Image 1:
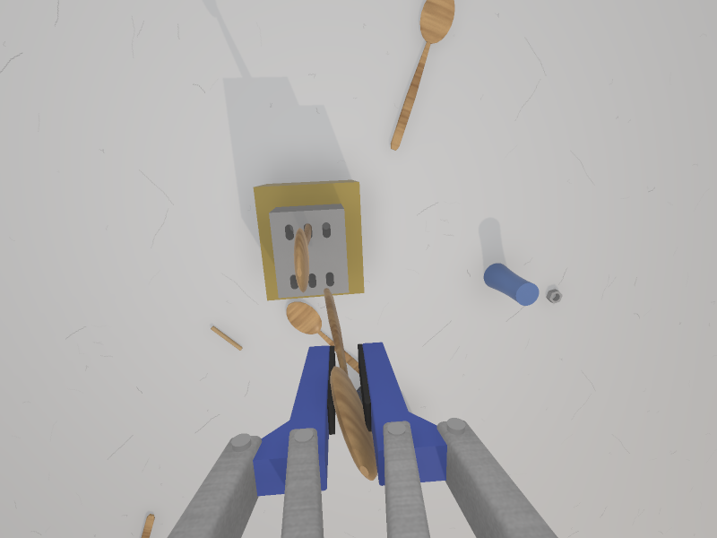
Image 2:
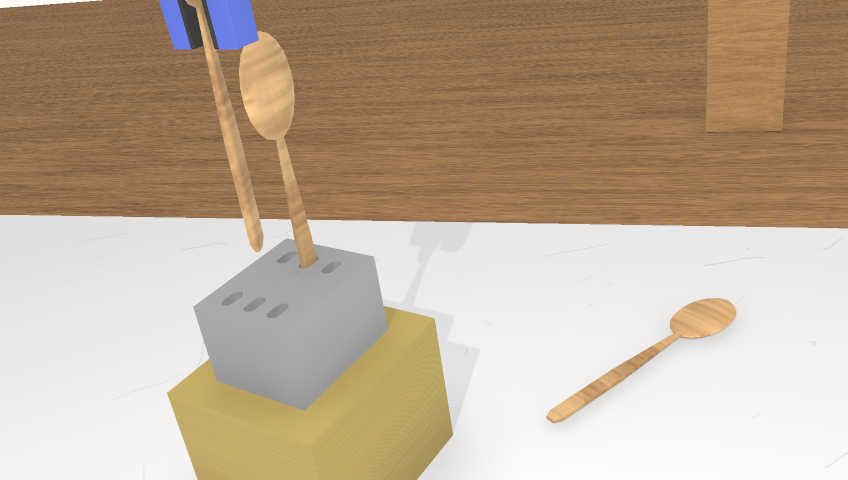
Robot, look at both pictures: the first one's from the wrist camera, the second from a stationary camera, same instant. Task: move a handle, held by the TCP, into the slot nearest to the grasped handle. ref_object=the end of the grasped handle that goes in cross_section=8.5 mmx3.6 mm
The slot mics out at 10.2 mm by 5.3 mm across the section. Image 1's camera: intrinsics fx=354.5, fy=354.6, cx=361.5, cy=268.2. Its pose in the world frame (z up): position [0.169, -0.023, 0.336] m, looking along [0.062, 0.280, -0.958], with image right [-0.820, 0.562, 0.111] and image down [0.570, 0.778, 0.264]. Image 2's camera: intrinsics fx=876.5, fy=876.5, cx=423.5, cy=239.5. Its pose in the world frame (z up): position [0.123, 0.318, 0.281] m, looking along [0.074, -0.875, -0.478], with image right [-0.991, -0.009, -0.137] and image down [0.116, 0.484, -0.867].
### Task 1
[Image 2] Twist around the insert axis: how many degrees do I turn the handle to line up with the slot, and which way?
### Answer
23°, clockwise

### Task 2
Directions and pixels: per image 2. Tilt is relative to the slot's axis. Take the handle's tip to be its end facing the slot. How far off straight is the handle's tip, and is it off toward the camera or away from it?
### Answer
3°, away from the camera

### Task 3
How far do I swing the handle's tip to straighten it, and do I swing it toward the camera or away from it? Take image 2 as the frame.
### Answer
3°, toward the camera

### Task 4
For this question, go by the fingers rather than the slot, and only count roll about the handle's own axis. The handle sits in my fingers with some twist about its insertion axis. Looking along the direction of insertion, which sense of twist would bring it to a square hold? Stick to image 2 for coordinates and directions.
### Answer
Clockwise

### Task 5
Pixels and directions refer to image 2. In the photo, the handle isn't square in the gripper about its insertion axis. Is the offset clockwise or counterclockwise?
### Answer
Counterclockwise

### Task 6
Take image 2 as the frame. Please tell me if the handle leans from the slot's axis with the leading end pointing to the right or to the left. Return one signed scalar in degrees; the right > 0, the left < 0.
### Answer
-1
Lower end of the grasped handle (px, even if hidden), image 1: [328, 292]
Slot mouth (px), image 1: [330, 279]
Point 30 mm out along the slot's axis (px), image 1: [331, 294]
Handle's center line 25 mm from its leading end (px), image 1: [331, 307]
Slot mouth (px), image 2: [277, 310]
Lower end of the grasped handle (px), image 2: [258, 248]
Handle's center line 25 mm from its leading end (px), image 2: [244, 189]
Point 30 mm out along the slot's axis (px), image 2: [259, 242]
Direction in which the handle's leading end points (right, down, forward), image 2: [0.11, 0.85, 0.52]
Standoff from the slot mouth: 27.0 mm
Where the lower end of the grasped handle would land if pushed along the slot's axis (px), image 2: [274, 309]
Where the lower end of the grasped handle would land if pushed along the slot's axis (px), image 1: [327, 279]

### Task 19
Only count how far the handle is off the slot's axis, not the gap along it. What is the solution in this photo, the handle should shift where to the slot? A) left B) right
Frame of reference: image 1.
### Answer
B
